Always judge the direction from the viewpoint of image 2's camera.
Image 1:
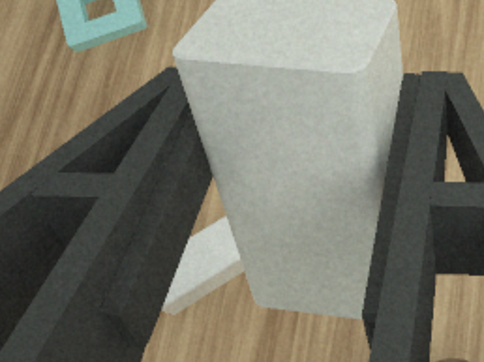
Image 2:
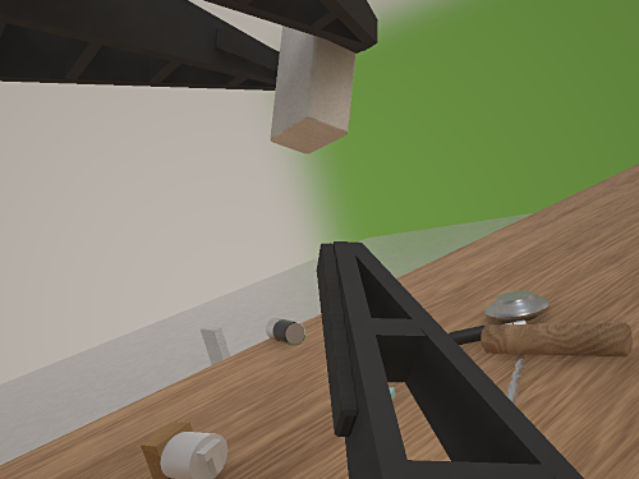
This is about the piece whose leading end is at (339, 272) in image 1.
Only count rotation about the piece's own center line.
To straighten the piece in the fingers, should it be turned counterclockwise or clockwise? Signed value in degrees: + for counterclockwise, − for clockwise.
-6.5
